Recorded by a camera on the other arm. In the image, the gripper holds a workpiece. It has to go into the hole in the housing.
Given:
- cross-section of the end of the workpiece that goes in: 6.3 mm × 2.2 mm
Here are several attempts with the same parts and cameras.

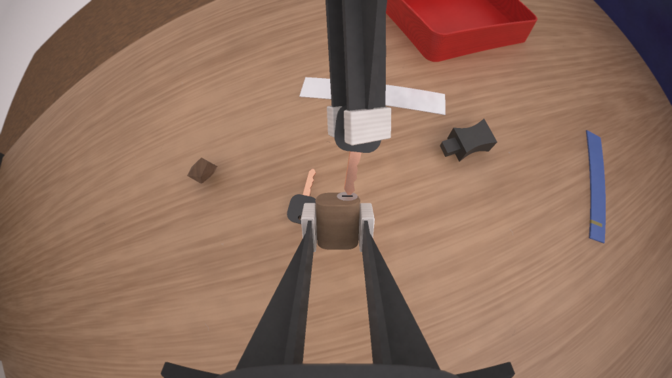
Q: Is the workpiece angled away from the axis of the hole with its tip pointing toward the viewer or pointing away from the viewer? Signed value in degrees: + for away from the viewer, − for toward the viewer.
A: -1

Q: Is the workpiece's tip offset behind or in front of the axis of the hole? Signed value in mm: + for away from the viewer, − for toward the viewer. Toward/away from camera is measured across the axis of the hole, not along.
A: -0.7

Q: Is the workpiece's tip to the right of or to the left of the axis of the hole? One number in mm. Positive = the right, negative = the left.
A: 0.9

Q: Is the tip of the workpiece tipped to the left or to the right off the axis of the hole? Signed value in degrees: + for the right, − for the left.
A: -7
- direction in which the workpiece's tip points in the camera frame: [-0.13, 0.91, 0.39]

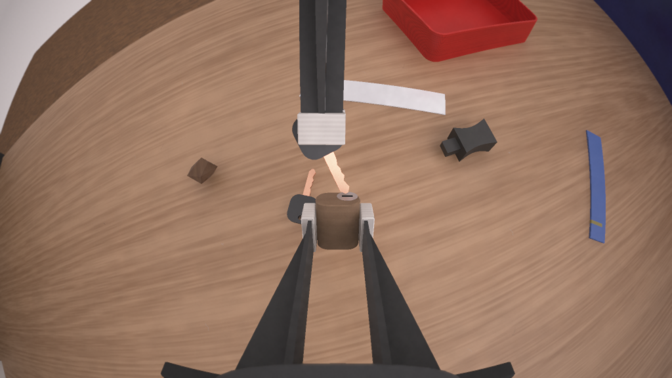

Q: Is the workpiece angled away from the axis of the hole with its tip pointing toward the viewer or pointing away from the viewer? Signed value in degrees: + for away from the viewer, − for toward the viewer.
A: 0

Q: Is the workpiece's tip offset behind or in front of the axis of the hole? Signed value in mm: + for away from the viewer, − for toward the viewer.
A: 2.8

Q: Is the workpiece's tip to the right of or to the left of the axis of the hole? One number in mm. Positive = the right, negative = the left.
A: -0.6

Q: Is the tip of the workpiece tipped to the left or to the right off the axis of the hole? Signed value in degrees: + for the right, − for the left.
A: 24
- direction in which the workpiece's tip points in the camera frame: [0.41, 0.84, 0.35]

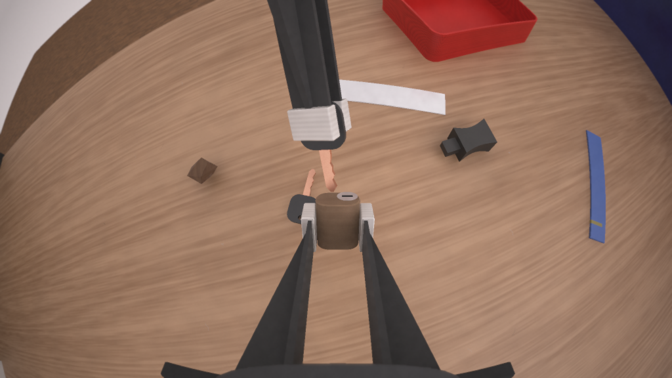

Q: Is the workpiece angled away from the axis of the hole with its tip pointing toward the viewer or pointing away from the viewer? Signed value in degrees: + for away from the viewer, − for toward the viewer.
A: 4

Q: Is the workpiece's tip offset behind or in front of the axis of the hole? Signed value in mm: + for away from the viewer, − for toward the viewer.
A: -0.7

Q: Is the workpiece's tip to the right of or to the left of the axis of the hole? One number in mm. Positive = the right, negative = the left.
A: -8.5

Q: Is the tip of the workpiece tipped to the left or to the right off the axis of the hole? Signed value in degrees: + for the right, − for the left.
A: 9
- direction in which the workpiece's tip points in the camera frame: [0.16, 0.87, 0.46]

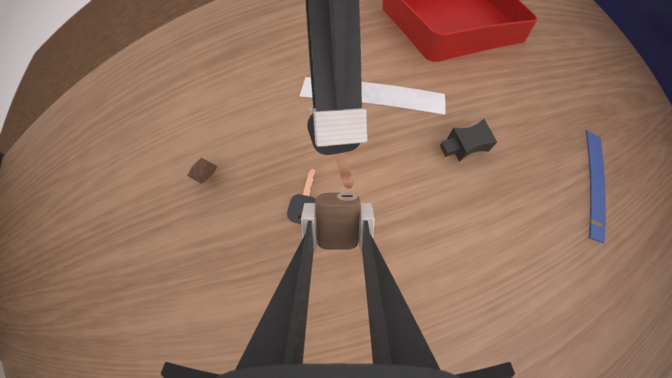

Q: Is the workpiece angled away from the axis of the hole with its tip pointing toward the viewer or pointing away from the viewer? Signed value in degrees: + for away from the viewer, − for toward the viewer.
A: 17

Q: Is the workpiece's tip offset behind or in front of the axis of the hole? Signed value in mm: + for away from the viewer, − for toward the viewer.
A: 5.0

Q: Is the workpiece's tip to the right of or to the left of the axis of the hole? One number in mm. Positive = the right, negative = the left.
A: 1.3

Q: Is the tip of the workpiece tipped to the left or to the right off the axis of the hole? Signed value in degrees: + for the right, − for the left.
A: 12
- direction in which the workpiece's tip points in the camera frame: [0.23, 0.75, 0.63]

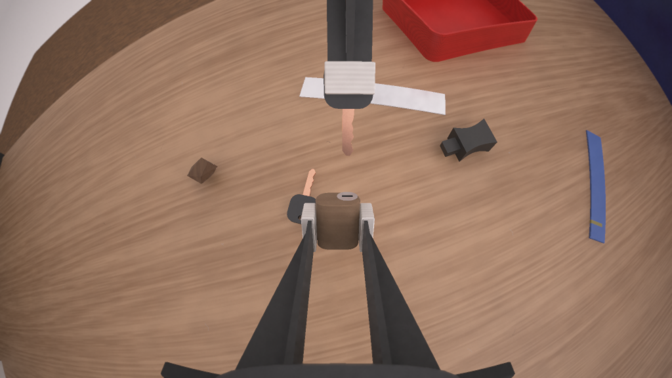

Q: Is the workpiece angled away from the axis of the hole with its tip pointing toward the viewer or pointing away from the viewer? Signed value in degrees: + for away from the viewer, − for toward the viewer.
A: 0

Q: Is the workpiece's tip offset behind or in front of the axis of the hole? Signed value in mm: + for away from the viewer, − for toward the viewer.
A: 0.0

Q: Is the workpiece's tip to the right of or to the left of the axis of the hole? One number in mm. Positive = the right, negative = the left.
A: 0.0

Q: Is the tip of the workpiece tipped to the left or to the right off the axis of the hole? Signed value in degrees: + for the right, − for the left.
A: 0
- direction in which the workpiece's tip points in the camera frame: [0.00, 0.92, 0.40]

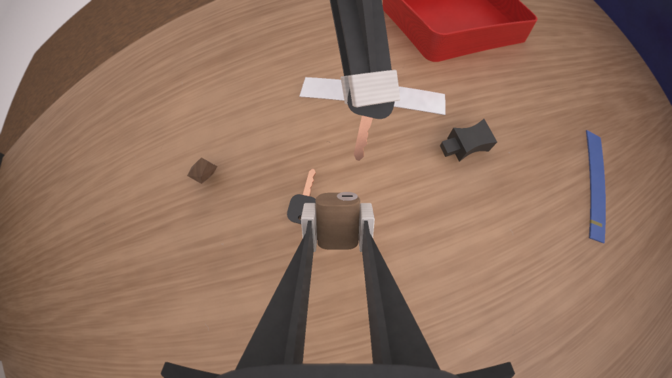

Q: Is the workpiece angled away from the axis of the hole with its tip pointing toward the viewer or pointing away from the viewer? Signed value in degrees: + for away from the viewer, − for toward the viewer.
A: -1

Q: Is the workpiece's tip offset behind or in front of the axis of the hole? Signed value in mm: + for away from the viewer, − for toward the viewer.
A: 6.7

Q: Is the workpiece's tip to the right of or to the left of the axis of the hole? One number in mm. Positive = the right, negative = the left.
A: 5.8

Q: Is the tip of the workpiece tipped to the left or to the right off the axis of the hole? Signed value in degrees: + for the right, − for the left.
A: -11
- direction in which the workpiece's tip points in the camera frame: [-0.19, 0.90, 0.39]

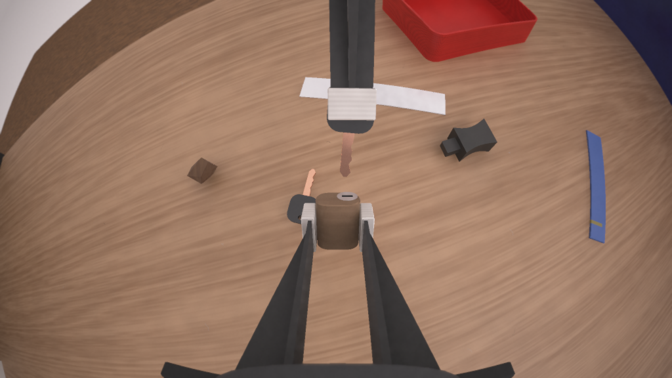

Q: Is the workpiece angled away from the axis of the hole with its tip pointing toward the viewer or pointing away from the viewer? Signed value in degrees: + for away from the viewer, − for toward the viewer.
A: 0

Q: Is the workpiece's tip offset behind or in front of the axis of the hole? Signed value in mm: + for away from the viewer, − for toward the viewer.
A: 3.0

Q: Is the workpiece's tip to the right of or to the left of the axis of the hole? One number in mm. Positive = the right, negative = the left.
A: -1.6

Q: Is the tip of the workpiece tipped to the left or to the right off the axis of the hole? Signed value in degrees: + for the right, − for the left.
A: -5
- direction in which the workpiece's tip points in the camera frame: [-0.08, 0.92, 0.40]

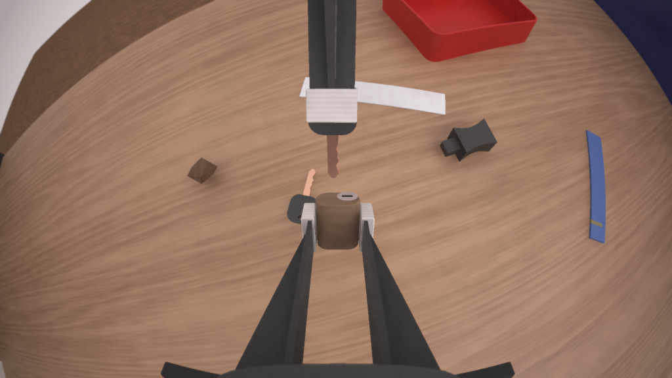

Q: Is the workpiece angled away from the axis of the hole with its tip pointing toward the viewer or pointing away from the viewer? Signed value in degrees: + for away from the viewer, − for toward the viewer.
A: 7

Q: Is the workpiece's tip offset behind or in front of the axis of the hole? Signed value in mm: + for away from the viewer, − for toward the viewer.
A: 1.3

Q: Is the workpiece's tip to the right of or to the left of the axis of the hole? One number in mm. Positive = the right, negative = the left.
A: -8.0

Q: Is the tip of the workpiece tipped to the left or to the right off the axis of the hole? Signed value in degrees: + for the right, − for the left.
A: 1
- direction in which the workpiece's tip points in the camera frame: [0.01, 0.86, 0.51]
